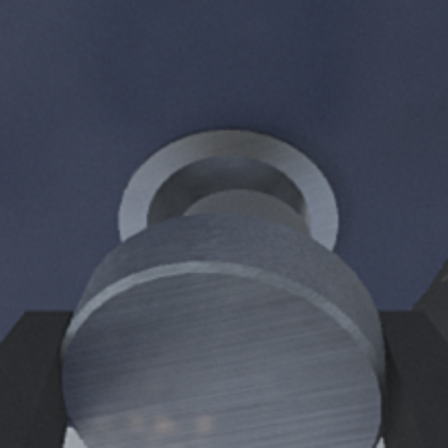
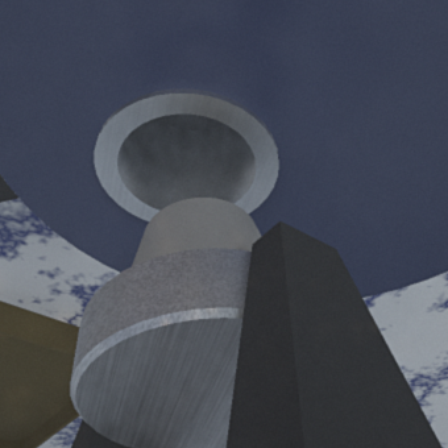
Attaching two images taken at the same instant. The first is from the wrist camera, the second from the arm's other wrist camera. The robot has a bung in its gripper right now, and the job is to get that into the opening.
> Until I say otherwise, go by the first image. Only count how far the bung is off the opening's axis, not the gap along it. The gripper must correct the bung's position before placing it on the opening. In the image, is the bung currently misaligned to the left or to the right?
To the right

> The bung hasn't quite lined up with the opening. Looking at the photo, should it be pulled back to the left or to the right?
It should be pulled back to the left.

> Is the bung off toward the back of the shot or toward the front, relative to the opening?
Toward the front

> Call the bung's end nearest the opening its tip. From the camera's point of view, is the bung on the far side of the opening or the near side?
The near side

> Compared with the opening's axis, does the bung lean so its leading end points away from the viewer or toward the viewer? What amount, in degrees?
Away, 1°

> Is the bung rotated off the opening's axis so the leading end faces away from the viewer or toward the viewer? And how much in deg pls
Away, 1°

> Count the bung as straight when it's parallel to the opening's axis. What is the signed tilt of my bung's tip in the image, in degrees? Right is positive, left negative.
7°

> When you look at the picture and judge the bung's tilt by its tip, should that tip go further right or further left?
The tip should go further left.
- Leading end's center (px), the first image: [243, 251]
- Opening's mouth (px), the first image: [228, 227]
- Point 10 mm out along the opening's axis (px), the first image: [228, 256]
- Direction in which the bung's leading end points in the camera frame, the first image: [0.12, -0.43, 0.89]
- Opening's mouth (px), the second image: [186, 169]
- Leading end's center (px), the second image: [200, 240]
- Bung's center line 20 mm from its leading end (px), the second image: [205, 314]
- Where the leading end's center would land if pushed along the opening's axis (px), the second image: [203, 186]
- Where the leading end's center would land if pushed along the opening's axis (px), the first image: [241, 199]
